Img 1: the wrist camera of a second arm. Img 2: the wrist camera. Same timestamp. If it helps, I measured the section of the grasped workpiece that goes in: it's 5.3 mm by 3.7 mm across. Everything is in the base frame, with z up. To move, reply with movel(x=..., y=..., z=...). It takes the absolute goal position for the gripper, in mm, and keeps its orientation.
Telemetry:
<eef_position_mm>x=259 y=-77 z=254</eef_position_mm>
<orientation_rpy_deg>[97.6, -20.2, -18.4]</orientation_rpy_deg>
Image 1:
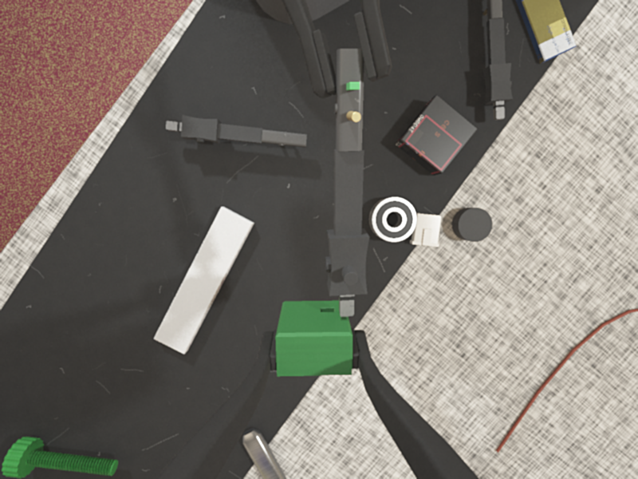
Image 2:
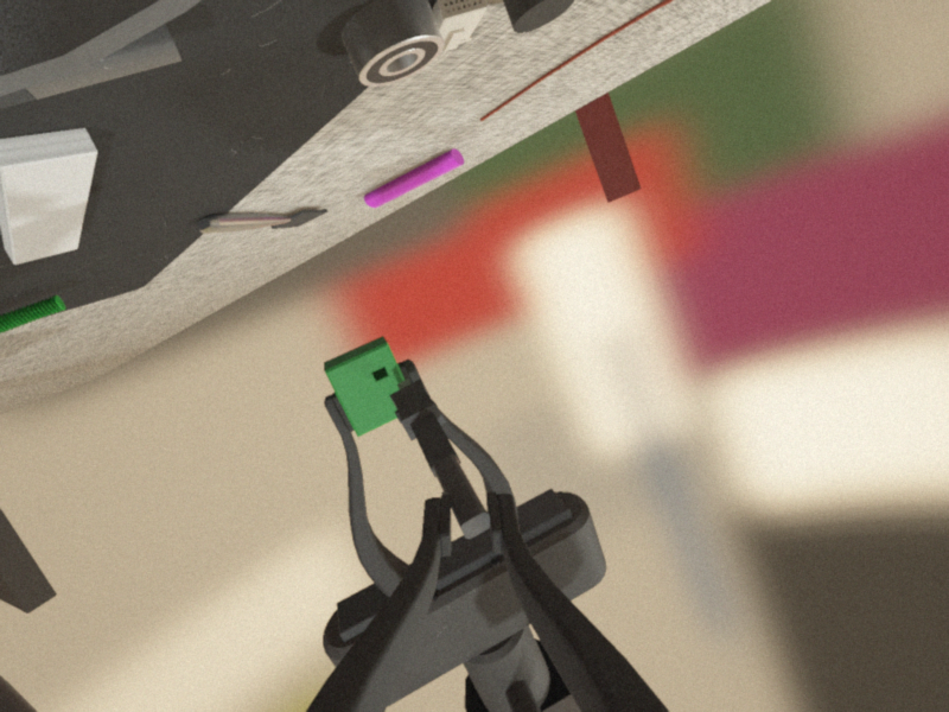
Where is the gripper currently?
x=259 y=-77 z=254

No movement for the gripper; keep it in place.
movel(x=259, y=-77, z=254)
